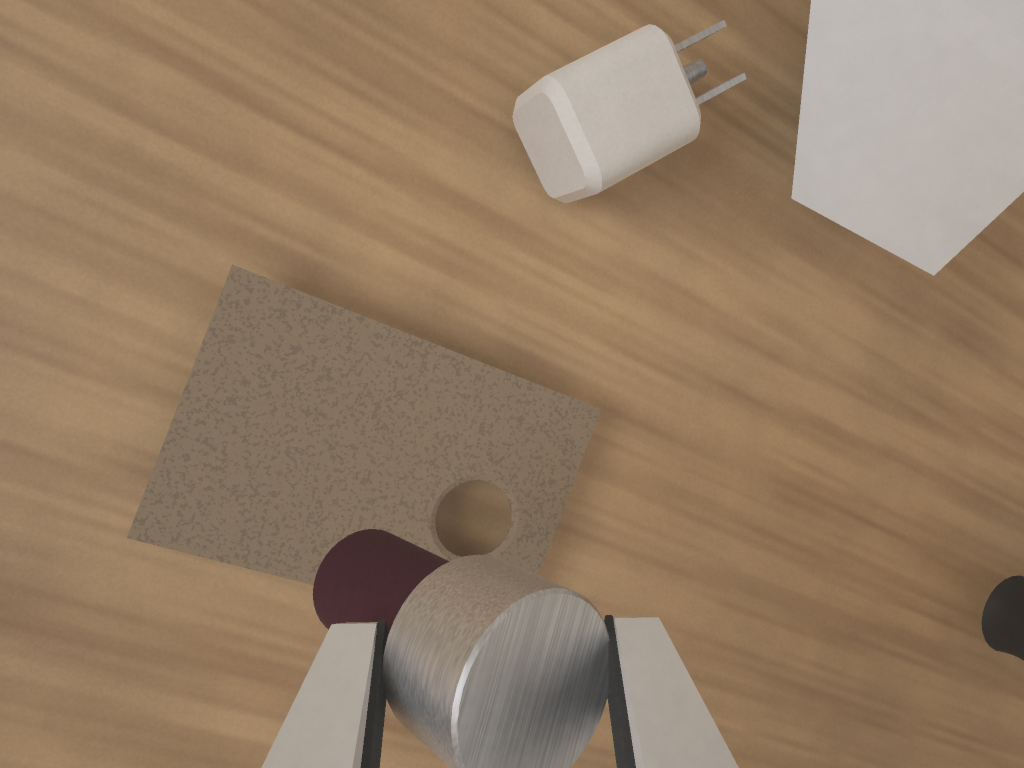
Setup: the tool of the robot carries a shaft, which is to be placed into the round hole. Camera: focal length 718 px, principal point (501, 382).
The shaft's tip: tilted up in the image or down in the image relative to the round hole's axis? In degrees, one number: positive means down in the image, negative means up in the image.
2

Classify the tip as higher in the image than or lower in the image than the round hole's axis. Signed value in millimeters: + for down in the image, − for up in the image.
-5.6

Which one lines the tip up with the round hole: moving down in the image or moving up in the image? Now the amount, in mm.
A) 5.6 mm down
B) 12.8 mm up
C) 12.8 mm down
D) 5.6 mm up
A

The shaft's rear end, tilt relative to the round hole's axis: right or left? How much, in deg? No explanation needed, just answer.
Right, 19°

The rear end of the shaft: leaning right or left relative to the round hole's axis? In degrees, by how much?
Right, 19°

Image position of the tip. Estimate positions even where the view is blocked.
(359, 579)

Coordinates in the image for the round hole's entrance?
(475, 520)

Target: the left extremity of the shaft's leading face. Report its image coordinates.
(319, 589)

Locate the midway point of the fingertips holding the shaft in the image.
(495, 631)

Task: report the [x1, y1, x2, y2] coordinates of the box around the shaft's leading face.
[319, 538, 396, 621]

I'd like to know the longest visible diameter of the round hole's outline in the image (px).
81 px

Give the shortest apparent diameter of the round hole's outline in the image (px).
74 px

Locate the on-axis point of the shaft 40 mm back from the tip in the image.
(504, 670)

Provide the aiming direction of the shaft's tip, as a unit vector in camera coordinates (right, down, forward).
[-0.61, -0.07, 0.79]

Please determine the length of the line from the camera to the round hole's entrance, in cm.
17.5 cm

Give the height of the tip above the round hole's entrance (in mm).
42.3 mm

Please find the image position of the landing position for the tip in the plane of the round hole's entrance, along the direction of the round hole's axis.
(335, 509)
